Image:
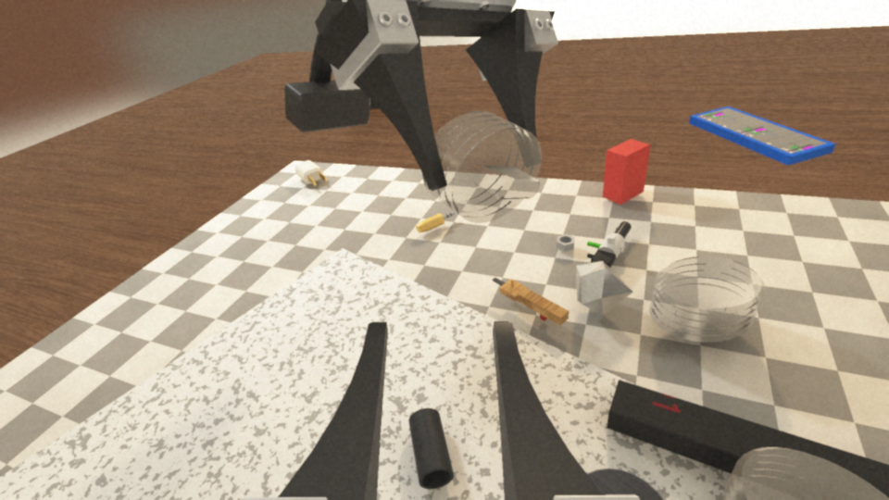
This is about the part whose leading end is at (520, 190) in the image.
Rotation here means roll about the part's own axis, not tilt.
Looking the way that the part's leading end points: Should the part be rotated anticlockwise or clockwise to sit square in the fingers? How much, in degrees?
11.5 degrees clockwise
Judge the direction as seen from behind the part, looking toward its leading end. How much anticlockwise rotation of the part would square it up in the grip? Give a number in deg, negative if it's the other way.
-11.5
